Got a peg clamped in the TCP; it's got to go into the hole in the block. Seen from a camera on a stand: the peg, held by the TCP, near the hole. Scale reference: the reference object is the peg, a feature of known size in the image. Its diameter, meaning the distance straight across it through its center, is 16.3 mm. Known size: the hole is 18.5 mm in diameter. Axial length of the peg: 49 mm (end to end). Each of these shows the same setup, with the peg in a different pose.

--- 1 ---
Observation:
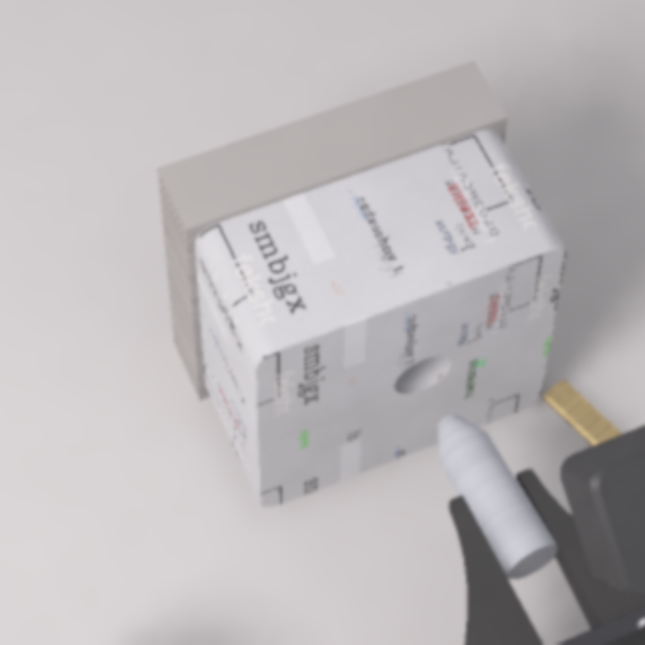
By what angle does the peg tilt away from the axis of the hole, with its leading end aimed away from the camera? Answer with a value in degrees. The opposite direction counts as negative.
-1
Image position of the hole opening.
(422, 375)
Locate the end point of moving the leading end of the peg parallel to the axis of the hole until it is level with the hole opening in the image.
(424, 377)
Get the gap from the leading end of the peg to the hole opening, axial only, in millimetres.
15.9 mm

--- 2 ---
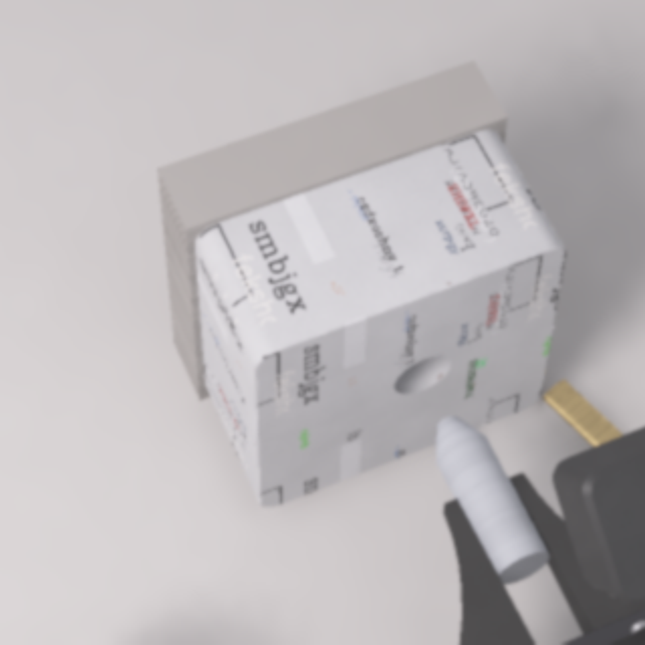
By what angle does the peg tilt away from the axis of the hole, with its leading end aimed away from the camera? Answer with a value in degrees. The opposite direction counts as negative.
0
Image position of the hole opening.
(422, 375)
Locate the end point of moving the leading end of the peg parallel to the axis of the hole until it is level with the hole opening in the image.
(422, 375)
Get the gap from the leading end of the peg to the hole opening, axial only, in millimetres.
16.9 mm

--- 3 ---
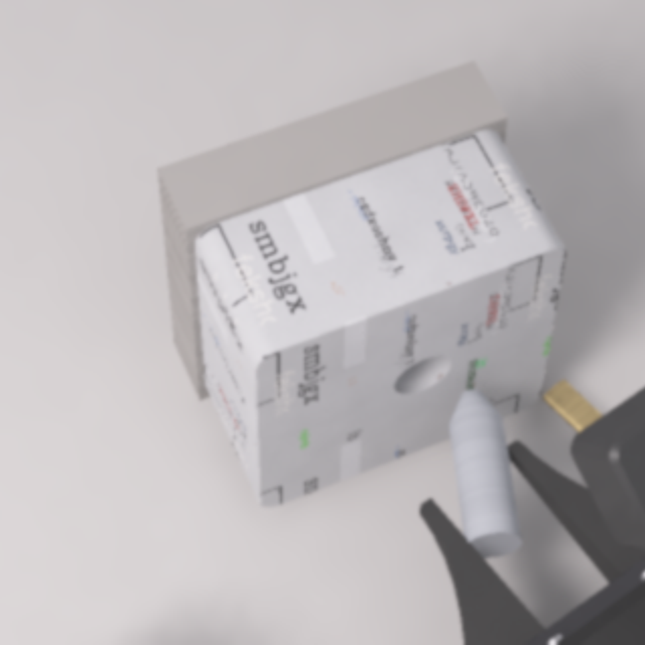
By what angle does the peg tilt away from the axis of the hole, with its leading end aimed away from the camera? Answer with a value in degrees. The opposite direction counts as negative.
6
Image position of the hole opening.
(422, 375)
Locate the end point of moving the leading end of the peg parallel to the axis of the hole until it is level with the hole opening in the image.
(467, 386)
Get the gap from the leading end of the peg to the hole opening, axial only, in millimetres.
3.2 mm

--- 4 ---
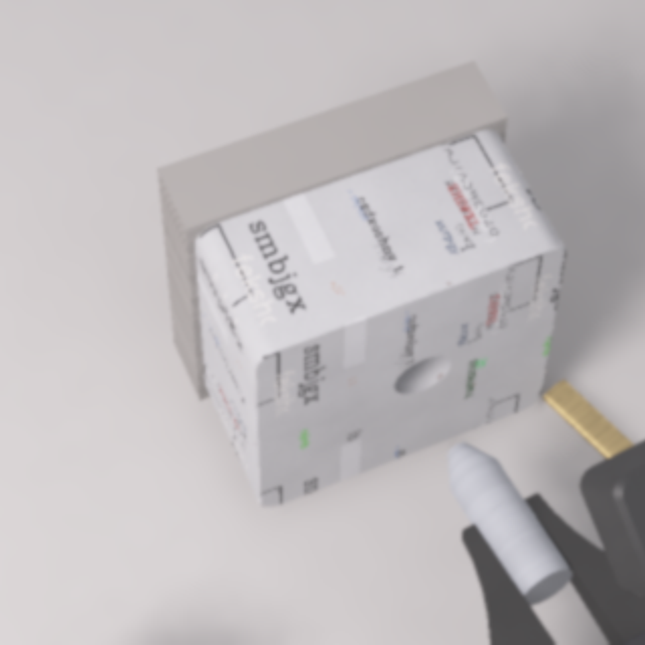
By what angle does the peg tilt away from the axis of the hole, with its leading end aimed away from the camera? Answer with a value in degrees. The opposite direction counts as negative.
1
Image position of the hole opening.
(422, 375)
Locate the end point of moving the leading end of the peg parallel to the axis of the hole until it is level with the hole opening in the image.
(422, 382)
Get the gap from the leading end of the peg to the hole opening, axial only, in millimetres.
23.9 mm

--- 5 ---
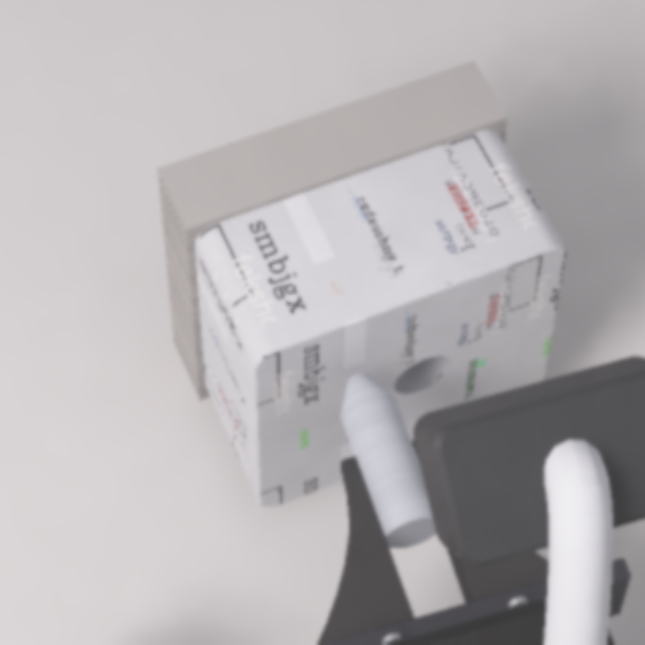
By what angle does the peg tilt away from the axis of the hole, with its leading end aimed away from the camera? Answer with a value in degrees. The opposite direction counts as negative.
2
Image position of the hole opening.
(422, 375)
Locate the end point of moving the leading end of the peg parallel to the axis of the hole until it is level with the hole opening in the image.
(352, 368)
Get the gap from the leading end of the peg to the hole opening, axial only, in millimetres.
3.9 mm
